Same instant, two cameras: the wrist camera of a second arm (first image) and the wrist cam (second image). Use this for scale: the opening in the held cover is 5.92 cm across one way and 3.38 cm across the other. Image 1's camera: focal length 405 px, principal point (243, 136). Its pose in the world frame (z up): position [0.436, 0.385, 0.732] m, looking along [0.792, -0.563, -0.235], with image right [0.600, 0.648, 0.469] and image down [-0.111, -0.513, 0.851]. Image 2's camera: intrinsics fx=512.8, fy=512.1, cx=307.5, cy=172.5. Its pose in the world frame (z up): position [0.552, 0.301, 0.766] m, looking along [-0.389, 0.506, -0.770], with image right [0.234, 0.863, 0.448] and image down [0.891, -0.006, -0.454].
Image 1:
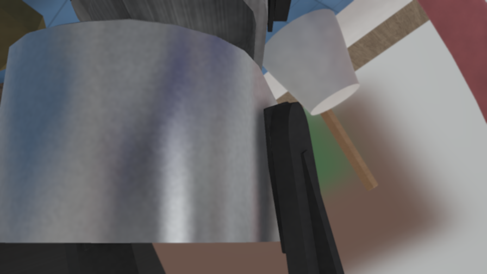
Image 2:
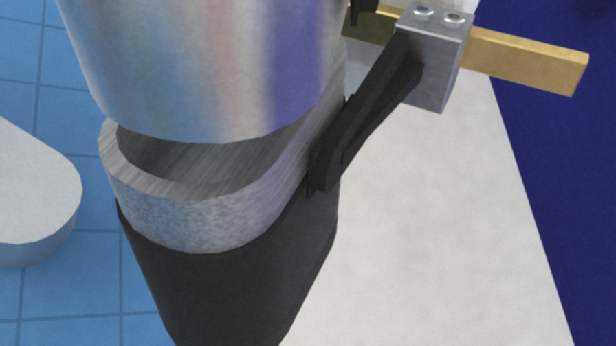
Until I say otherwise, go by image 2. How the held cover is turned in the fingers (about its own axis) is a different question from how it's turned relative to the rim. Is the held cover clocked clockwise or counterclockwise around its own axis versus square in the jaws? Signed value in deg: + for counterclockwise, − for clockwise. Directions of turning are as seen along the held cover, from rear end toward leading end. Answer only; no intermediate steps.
-11
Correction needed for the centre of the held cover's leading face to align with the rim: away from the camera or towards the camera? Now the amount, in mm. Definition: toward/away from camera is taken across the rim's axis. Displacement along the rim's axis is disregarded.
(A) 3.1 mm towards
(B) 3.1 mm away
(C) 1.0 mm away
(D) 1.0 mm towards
A
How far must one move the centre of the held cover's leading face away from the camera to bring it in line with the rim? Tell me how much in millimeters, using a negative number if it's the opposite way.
-3.1
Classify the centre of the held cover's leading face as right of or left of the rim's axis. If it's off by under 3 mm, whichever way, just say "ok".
ok
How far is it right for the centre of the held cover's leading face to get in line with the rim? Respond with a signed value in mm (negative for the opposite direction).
-1.7
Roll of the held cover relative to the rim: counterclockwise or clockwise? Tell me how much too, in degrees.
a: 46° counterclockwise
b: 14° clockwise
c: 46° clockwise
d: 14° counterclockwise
d
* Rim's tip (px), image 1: (184, 55)
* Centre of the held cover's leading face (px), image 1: (177, 105)
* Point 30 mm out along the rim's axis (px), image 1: (178, 203)
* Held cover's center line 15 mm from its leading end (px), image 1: (174, 184)
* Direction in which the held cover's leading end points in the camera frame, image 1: [0.00, -0.97, 0.24]
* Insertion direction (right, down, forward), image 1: [0.00, -0.97, 0.24]
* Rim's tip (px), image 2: (234, 85)
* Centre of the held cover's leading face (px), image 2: (236, 20)
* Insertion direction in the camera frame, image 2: [-0.01, 0.67, 0.74]
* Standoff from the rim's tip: 11.9 mm
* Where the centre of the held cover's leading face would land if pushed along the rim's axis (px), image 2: (242, 74)
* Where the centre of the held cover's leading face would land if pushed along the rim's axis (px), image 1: (180, 47)
